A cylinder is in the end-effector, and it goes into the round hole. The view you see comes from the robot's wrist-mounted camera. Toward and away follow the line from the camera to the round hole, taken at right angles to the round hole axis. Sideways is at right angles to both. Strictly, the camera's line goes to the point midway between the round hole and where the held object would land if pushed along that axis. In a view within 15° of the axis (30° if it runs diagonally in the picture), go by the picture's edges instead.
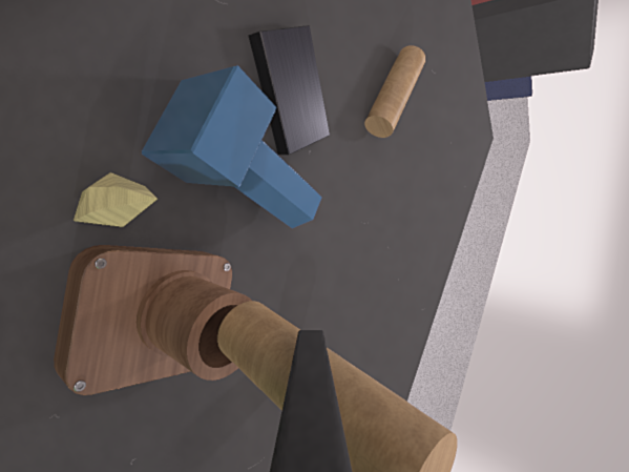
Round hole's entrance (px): (226, 336)
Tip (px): (244, 329)
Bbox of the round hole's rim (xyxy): [198, 304, 250, 367]
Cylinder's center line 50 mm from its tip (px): (325, 394)
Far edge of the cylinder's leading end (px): (262, 338)
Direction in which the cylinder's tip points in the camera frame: [-0.67, -0.23, 0.71]
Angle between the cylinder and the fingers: 42 degrees
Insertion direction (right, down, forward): [-0.77, -0.12, 0.63]
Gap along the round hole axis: 0.002 m
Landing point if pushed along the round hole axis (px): (241, 327)
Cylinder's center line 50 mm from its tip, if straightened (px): (339, 374)
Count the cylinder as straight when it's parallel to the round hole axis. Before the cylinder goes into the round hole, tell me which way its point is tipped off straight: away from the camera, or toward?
Away
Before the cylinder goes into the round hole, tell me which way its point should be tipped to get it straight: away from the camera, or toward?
Toward
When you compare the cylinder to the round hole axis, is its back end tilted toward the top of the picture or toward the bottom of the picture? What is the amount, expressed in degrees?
Down, 9 degrees
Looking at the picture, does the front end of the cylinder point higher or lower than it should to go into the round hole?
higher
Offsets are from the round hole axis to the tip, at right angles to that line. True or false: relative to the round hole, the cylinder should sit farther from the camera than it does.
False
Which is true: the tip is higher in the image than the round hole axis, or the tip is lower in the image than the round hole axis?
Higher
